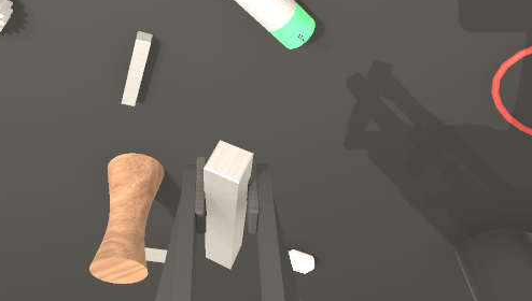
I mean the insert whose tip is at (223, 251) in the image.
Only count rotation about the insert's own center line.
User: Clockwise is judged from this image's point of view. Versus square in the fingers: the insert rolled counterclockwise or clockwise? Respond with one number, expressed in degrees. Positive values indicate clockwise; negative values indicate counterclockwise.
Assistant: 25.5
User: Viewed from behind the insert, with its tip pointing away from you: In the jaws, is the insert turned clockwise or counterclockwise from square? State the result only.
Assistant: clockwise
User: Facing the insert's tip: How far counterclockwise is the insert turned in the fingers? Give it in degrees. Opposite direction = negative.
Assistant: 25.5
